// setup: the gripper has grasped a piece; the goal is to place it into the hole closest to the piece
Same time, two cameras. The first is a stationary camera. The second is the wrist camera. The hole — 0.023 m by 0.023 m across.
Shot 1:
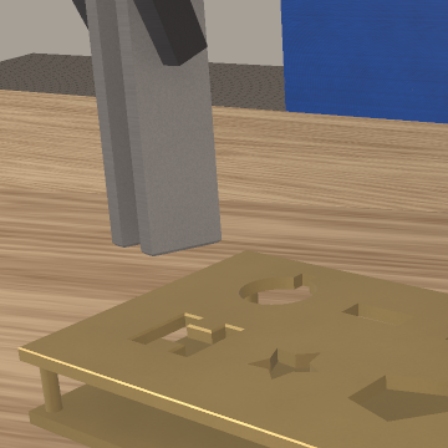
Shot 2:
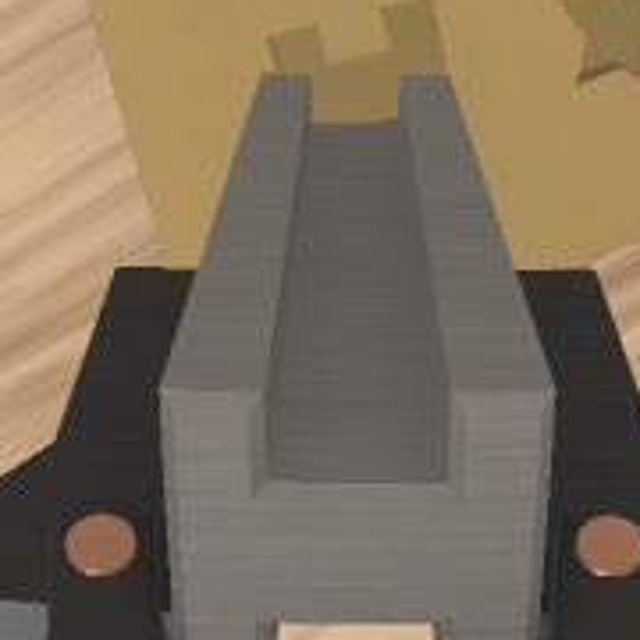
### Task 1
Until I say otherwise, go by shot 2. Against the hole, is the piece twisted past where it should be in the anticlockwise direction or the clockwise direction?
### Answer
clockwise

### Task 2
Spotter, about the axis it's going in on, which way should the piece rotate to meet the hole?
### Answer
Counterclockwise

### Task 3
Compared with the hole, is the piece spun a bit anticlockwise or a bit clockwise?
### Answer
clockwise

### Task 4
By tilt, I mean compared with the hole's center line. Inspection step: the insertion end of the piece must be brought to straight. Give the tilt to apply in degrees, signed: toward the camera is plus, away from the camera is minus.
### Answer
4°

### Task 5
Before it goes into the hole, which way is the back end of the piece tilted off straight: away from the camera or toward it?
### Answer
The back end is tilted 4° toward the camera.

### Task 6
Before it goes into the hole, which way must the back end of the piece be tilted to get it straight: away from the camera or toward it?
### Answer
The back end must be tilted 4° away from the camera.

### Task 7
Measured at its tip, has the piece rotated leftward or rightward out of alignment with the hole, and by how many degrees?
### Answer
Rightward, 4°

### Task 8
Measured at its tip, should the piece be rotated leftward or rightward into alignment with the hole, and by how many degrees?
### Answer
Leftward, 4°

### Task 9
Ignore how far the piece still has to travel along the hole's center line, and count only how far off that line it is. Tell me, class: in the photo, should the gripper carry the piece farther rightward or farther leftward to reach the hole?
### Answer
It should carry it farther rightward.

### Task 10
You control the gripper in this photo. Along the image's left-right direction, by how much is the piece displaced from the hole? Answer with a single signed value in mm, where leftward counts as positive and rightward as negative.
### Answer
+4 mm

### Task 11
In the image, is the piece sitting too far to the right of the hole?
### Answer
No
